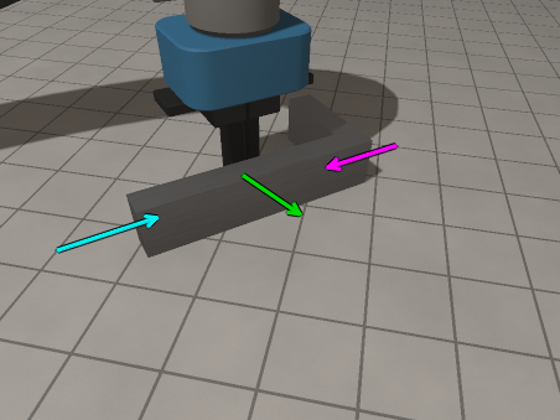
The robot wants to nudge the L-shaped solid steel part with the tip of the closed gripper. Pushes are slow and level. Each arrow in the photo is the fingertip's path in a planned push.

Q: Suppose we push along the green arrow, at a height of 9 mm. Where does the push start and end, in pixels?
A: From (243, 175) to (299, 213)

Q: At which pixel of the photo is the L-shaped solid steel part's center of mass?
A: (279, 171)

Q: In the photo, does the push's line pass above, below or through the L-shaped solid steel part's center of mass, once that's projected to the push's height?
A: Below it

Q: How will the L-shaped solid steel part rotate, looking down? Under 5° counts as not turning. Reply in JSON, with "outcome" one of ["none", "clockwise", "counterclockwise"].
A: {"outcome": "counterclockwise"}
